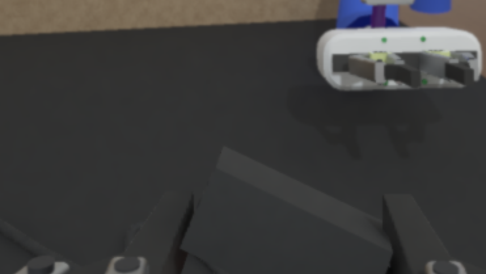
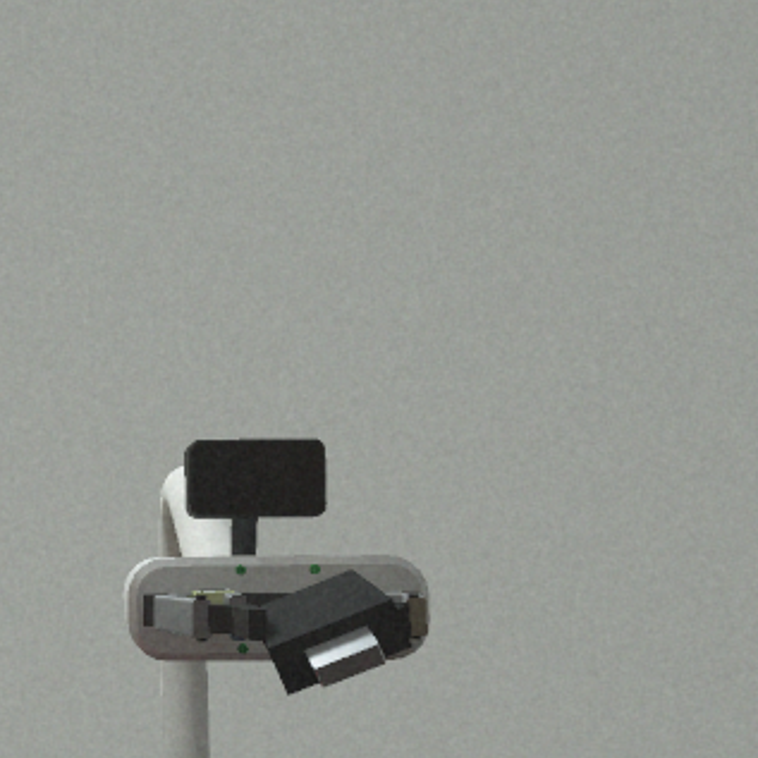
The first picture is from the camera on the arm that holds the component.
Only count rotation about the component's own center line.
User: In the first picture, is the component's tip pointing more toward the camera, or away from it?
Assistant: away

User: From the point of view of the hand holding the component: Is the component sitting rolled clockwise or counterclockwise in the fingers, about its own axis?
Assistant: clockwise

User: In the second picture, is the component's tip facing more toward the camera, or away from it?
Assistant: toward
